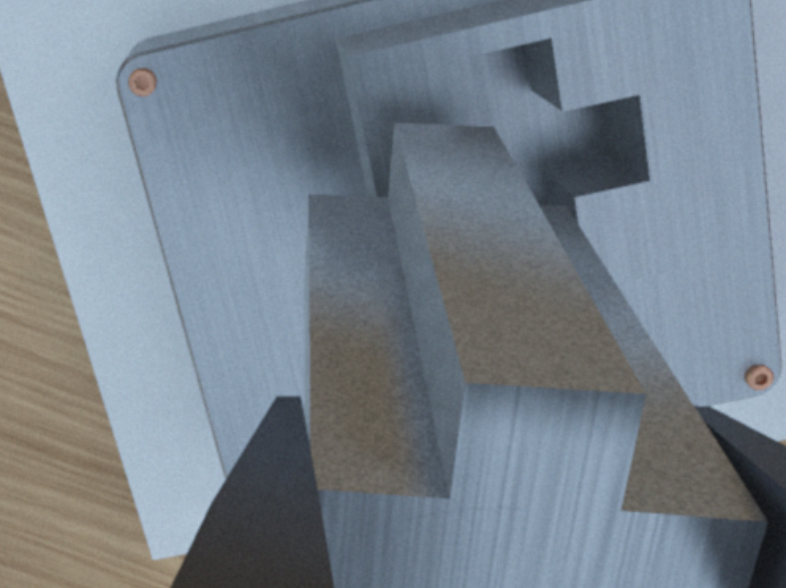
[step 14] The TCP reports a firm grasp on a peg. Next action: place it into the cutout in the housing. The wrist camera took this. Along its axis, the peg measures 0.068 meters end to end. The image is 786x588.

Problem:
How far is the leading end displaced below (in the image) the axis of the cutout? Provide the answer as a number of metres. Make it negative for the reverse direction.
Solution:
0.0105
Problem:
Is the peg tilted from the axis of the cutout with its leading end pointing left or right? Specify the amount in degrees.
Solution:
4° right
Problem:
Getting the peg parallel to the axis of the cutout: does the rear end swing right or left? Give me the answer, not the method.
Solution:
Right
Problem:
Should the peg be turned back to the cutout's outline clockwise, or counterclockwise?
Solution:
counterclockwise
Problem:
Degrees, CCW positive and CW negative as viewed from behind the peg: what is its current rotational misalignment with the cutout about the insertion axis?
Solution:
-15°
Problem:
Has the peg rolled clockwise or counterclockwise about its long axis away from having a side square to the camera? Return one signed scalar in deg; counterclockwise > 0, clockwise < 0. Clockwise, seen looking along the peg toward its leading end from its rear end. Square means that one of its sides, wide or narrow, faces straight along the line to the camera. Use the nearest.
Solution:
-19
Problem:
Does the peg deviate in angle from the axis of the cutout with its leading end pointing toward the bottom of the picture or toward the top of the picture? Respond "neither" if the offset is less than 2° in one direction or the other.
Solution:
Up
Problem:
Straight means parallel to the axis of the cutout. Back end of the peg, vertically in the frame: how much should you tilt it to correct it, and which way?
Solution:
6°, up
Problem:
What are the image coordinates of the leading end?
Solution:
(431, 242)
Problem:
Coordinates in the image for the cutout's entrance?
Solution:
(522, 165)
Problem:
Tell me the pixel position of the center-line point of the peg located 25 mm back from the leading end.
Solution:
(454, 323)
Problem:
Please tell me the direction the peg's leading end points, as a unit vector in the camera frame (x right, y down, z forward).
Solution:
[0.09, -0.36, 0.93]
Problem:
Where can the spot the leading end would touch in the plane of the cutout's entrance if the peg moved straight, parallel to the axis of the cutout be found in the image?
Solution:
(420, 222)
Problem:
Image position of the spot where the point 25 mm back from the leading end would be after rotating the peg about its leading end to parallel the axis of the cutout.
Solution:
(468, 308)
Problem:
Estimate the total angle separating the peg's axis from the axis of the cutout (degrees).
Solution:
7
